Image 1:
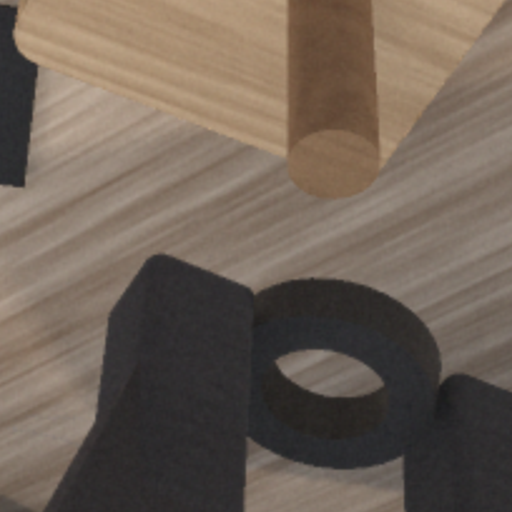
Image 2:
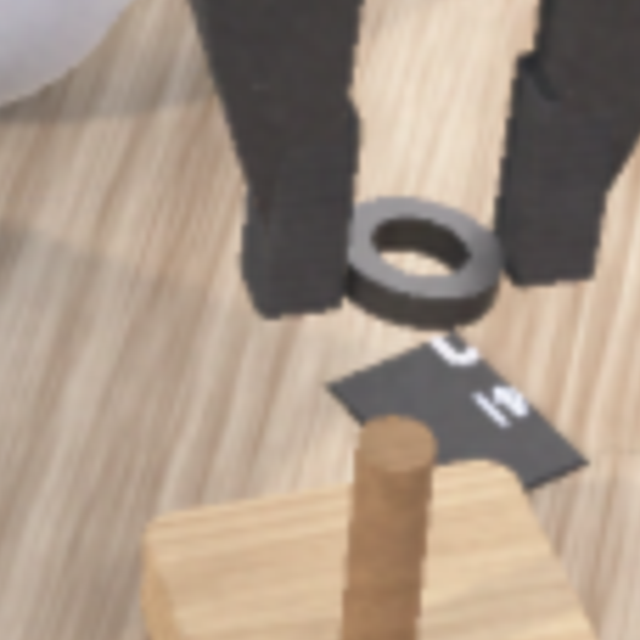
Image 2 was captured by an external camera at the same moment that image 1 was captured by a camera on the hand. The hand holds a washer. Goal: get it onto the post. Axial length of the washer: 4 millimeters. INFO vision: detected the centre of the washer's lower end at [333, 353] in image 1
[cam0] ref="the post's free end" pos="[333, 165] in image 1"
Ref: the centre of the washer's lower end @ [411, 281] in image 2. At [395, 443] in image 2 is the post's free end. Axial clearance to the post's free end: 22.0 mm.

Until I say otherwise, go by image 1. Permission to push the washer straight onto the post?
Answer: Not yet. Swing the washer's back end 10 deg right, pivoting on its leading end. Then push it straight on.
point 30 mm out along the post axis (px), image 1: [340, 431]
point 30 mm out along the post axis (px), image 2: [415, 223]
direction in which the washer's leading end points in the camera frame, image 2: [-0.10, 0.82, 0.57]
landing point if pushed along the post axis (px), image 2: [397, 441]
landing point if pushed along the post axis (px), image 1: [329, 166]
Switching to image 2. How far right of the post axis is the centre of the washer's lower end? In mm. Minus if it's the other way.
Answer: 0
